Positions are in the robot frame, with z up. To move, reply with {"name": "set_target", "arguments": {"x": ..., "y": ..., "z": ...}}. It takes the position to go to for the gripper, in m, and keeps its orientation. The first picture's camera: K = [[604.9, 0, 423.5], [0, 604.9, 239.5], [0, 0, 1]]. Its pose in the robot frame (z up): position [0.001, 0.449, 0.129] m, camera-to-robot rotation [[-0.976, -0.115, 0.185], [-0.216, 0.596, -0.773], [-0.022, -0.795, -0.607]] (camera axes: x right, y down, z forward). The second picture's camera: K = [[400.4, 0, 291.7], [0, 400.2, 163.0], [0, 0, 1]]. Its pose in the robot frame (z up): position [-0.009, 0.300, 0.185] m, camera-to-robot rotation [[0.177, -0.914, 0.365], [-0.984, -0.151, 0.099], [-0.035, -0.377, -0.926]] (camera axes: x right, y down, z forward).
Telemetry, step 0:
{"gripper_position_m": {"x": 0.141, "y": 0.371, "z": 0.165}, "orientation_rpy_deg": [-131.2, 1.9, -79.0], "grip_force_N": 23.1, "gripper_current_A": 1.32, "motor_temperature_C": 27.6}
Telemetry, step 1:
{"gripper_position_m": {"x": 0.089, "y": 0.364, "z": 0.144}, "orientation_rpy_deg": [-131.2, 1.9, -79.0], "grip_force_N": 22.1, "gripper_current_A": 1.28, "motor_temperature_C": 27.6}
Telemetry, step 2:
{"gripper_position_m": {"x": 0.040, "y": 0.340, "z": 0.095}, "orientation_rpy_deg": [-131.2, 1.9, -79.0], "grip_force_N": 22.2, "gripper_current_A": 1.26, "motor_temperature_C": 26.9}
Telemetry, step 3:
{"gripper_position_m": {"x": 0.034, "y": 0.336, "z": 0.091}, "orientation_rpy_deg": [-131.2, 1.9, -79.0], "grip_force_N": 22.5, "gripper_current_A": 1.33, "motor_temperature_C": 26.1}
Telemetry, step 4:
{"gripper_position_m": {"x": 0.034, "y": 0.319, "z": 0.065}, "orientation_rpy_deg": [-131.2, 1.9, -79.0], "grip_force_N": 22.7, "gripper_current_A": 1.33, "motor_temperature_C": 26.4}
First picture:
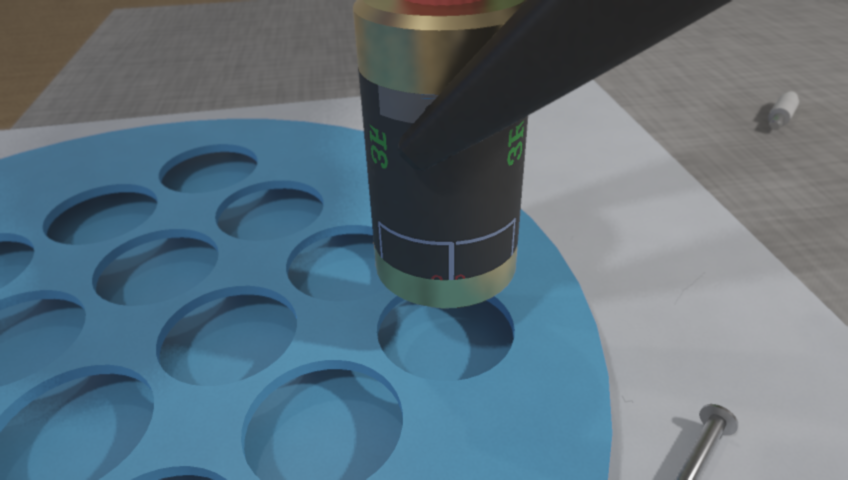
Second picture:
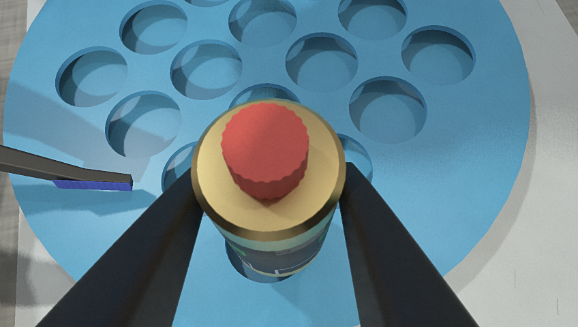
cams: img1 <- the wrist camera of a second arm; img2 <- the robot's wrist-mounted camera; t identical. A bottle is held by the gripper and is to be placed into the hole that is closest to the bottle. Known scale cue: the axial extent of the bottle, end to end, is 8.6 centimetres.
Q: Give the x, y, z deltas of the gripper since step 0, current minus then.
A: {"x": -0.107, "y": -0.052, "z": -0.100}
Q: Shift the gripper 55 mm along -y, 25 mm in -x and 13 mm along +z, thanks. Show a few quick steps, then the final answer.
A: Now at {"x": 0.034, "y": 0.319, "z": 0.065}
Move by {"x": -0.025, "y": -0.055, "z": 0.013}
x: 0.034 - 0.025 = 0.009
y: 0.319 - 0.055 = 0.264
z: 0.065 + 0.013 = 0.078
=> {"name": "set_target", "arguments": {"x": 0.009, "y": 0.264, "z": 0.078}}
